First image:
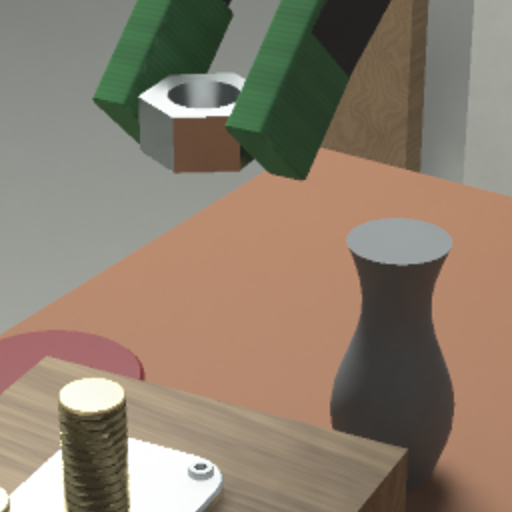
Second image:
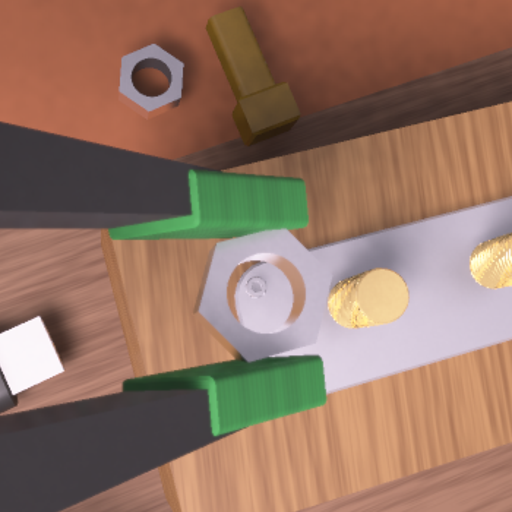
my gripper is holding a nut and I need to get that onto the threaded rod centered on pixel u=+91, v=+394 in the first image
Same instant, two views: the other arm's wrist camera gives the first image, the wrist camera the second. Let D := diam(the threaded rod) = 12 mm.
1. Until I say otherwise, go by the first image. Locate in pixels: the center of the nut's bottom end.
[205, 150]
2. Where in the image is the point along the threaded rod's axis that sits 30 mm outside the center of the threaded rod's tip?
[83, 234]
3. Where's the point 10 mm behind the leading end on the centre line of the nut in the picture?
[204, 95]
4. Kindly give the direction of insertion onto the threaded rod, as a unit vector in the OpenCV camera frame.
[0.02, 0.86, 0.51]
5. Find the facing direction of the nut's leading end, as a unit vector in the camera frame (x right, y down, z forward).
[0.02, 0.86, 0.51]
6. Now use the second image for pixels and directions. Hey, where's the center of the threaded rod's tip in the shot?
[383, 295]
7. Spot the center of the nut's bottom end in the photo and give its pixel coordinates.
[256, 297]
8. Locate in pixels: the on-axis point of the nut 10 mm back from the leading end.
[266, 293]
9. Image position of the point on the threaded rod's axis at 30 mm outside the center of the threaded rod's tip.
[432, 282]
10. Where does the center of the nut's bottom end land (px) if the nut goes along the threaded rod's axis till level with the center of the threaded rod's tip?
[229, 310]
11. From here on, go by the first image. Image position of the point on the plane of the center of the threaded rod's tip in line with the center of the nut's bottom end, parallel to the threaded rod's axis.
[207, 320]
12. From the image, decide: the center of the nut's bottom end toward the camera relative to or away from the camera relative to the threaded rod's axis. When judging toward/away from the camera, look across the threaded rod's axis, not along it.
away
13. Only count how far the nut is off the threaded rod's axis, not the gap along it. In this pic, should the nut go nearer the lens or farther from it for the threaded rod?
Nearer
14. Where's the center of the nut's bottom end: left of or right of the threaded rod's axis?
right
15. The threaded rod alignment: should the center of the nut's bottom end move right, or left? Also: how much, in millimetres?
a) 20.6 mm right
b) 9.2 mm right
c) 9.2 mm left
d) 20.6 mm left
d
